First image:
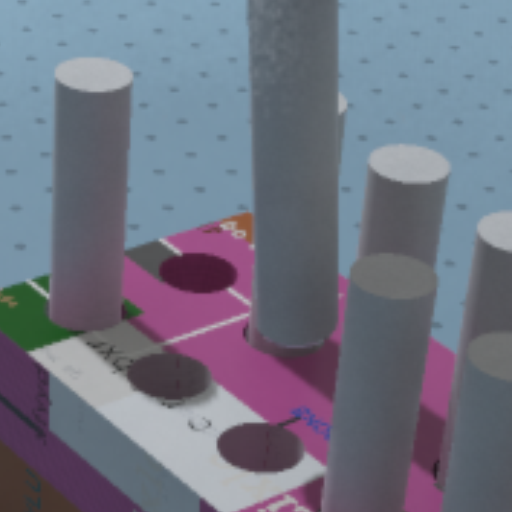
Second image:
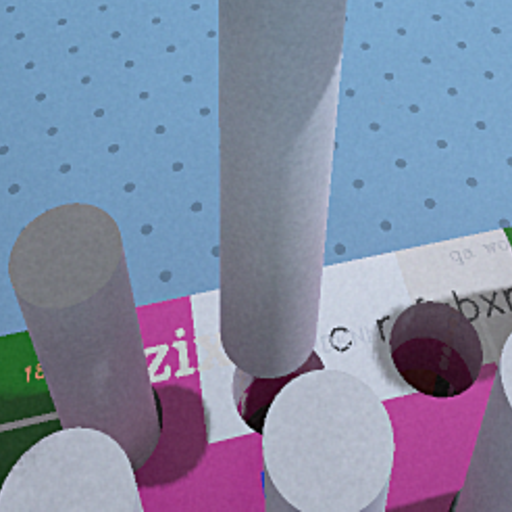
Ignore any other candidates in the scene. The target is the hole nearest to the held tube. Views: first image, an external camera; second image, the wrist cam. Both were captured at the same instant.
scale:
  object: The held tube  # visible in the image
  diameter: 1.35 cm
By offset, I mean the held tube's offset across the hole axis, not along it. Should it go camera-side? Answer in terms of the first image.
Yes.
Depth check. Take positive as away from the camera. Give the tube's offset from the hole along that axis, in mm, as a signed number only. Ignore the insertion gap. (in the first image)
+0.6
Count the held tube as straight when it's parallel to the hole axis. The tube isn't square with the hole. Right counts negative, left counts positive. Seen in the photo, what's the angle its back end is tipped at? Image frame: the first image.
6°
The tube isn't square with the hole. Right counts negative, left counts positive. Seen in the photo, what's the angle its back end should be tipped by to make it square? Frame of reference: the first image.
-6°
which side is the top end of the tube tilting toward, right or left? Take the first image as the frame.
left
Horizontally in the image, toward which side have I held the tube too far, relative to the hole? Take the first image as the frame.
The right.
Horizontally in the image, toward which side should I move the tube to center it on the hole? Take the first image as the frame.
The left.
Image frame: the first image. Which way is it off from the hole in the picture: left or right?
Right
